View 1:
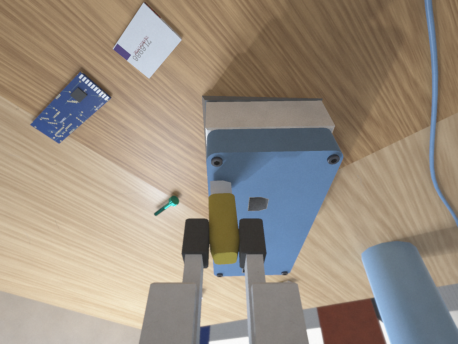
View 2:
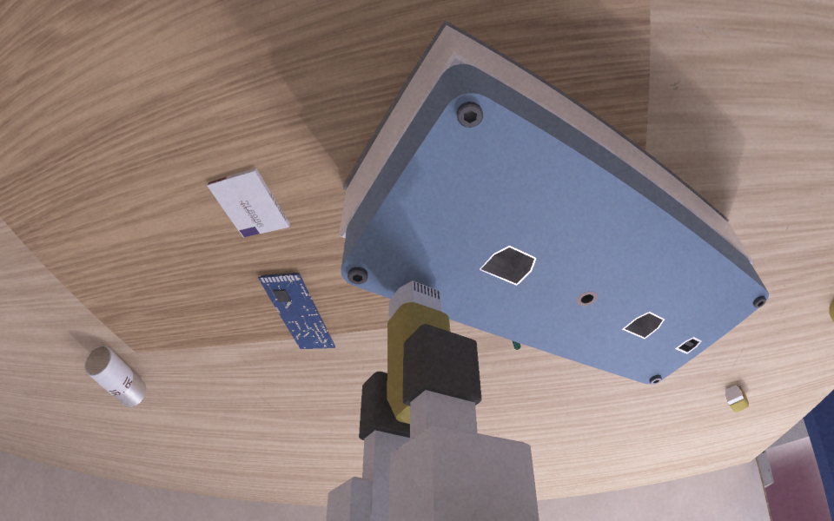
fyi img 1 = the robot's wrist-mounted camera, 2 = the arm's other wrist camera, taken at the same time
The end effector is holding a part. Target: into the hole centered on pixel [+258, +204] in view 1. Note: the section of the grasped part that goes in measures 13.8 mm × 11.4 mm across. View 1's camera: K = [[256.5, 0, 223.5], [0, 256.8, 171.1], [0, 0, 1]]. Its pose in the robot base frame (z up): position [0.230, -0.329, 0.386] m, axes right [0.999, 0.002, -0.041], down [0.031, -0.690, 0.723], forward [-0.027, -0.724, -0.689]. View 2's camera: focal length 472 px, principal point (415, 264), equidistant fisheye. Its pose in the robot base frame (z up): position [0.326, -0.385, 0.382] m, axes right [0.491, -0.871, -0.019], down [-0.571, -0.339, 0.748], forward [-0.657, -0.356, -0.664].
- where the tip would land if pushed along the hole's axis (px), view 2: (416, 290)
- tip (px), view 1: (220, 188)
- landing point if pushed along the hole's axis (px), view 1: (220, 185)
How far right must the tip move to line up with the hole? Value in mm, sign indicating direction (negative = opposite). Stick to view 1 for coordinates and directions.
21.3
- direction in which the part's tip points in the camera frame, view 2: [-0.03, -0.69, 0.73]
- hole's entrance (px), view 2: (510, 265)
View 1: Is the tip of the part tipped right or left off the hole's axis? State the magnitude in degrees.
left, 2°
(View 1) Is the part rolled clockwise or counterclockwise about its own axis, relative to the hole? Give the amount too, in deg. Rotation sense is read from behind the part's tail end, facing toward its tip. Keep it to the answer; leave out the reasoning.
0°
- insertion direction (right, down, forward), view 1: [-0.03, -0.72, 0.69]
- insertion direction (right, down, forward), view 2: [-0.02, -0.71, 0.71]
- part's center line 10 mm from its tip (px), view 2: (418, 321)
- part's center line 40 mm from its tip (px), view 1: (225, 255)
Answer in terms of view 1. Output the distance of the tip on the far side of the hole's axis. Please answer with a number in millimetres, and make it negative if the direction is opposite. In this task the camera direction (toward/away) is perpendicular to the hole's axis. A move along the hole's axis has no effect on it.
-21.5
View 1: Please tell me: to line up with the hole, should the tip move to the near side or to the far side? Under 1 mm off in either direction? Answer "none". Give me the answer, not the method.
far side
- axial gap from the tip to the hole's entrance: 2.4 mm
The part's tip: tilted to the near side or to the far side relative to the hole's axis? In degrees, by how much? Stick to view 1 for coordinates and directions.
0°
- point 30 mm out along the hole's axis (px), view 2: (527, 346)
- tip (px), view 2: (417, 296)
